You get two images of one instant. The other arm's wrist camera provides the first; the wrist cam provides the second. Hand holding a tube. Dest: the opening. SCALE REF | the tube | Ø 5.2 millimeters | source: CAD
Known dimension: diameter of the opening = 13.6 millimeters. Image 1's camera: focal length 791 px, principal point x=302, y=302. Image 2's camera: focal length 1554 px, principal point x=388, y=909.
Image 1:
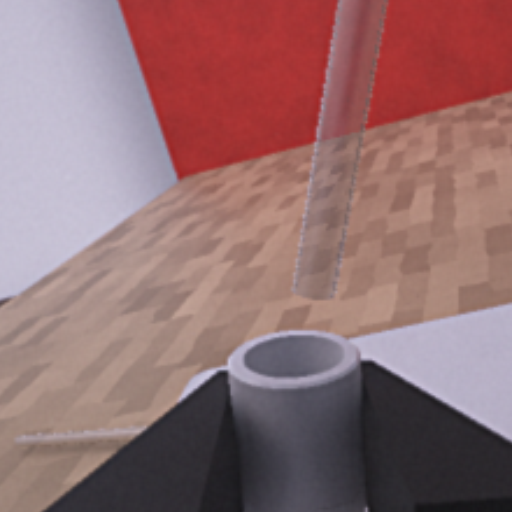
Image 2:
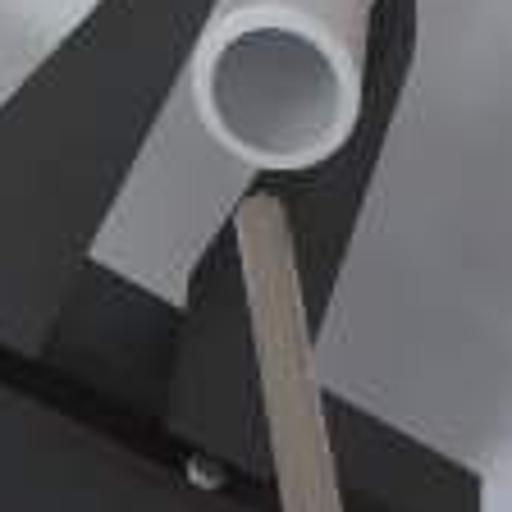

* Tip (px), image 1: x=313, y=293
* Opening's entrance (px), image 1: x=293, y=355
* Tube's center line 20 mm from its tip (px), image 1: x=342, y=125
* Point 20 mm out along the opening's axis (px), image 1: x=283, y=208
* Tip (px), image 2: x=260, y=216
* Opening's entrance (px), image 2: x=275, y=93
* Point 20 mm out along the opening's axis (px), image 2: x=257, y=208
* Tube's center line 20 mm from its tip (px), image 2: x=284, y=353
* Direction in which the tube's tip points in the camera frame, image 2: [-0.16, -0.88, 0.45]
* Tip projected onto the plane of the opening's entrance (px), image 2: x=269, y=155
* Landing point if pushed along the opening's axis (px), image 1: x=318, y=374
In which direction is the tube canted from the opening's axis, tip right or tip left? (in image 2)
Left
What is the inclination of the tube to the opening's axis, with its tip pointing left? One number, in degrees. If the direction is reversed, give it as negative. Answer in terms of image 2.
13
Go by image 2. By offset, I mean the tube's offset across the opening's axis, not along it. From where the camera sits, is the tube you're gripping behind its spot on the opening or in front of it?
Behind
